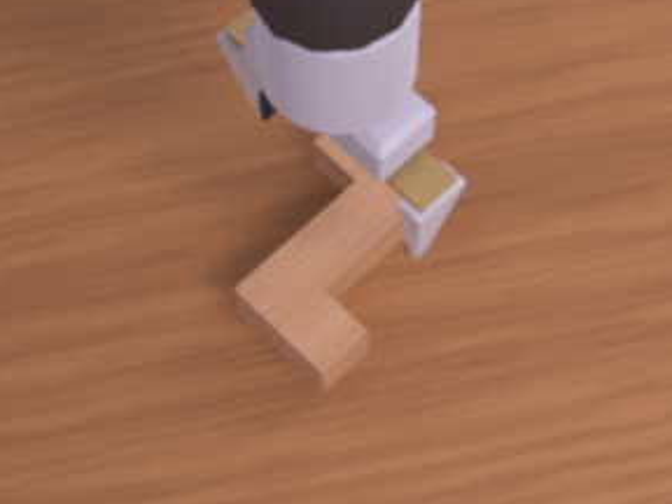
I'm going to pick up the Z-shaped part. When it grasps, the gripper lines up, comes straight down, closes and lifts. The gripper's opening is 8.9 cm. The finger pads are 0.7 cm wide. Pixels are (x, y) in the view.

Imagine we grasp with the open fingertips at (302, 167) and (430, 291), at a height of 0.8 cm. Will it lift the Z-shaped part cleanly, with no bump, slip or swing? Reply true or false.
true
